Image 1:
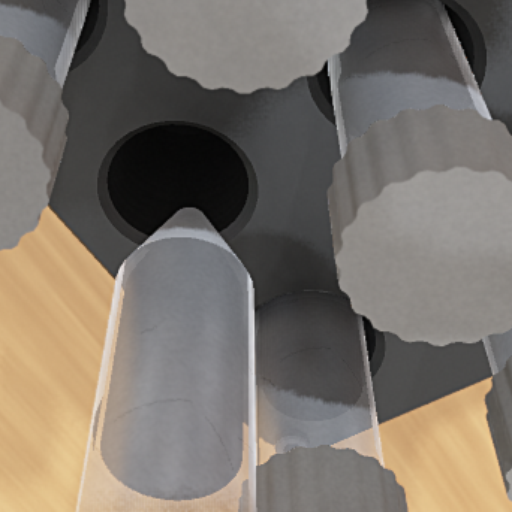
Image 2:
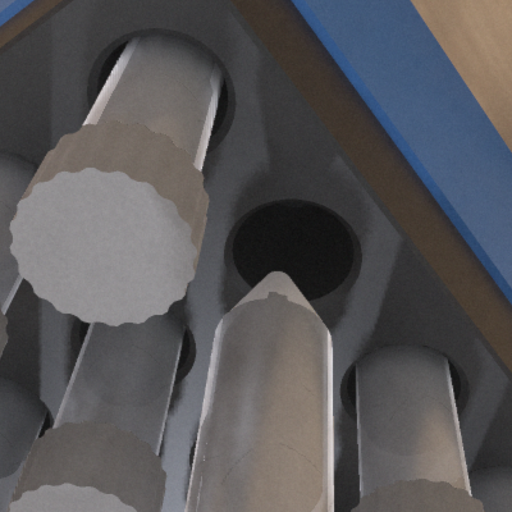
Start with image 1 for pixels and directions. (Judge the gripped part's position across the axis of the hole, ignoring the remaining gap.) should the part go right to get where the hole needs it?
no

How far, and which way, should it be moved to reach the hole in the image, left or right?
2 mm left

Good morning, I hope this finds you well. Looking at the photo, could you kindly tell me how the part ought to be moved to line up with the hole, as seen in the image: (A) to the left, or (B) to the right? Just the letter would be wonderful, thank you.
A
